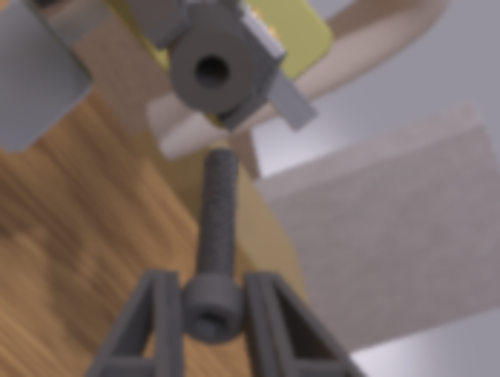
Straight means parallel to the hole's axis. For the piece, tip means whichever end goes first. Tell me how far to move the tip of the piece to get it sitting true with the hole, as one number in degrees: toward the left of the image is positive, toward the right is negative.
10°
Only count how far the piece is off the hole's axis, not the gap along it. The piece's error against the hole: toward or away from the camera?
Away
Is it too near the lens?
No
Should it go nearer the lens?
Yes
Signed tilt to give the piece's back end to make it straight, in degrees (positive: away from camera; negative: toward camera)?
-16°
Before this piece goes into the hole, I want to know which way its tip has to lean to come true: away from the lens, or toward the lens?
Away from the lens
